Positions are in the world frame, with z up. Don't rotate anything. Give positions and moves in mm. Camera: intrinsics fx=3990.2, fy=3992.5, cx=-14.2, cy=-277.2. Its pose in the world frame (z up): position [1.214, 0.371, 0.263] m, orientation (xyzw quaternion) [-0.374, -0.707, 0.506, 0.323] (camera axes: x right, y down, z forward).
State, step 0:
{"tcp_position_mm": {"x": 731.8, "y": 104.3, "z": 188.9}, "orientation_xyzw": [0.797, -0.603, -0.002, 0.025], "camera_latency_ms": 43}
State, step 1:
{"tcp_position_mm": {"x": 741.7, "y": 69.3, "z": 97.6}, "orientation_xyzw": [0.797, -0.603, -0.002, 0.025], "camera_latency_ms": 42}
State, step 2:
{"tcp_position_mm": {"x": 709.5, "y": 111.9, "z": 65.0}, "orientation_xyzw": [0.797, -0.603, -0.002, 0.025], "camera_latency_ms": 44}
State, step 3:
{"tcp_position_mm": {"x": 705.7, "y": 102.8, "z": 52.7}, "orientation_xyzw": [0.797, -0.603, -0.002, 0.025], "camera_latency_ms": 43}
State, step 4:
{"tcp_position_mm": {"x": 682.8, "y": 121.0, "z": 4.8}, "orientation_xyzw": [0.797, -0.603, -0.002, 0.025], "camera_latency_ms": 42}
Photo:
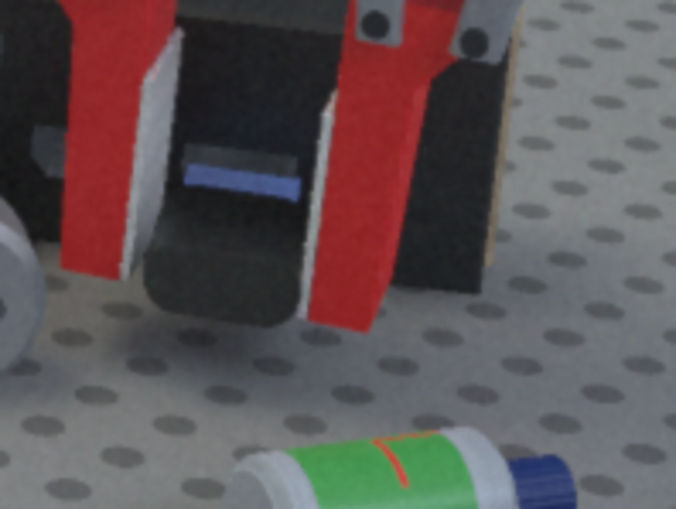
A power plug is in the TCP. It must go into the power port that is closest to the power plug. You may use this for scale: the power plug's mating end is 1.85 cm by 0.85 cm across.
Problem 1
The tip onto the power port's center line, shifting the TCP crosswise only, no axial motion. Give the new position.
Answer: {"x": 683.2, "y": 120.1, "z": 6.3}
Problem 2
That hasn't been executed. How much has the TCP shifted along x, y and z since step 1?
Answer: {"x": -58.9, "y": 51.7, "z": -92.8}
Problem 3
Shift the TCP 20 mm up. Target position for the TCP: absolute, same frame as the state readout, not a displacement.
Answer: {"x": 682.8, "y": 121.0, "z": 24.8}
